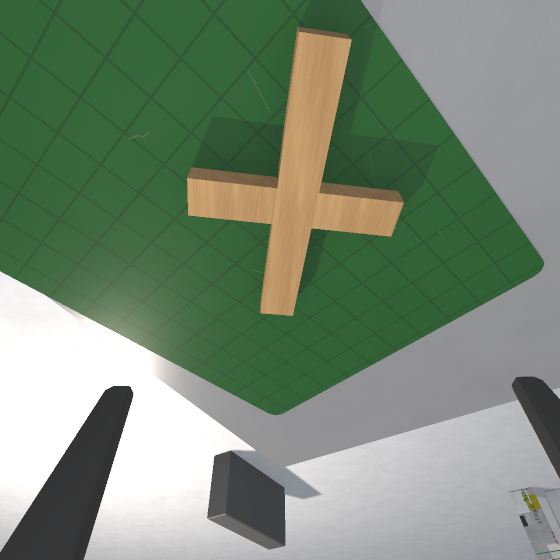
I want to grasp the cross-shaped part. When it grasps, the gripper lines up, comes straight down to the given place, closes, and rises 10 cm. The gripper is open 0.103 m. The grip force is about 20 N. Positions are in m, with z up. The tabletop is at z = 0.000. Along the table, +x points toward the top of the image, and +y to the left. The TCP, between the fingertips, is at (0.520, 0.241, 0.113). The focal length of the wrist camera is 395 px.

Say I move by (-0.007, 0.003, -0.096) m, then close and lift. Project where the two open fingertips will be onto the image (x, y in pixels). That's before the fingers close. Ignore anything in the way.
(185, 223) and (406, 217)

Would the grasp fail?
Yes

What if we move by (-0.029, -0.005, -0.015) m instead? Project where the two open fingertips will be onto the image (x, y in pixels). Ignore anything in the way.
(180, 401) and (476, 394)

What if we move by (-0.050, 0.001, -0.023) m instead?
(177, 413) and (436, 407)
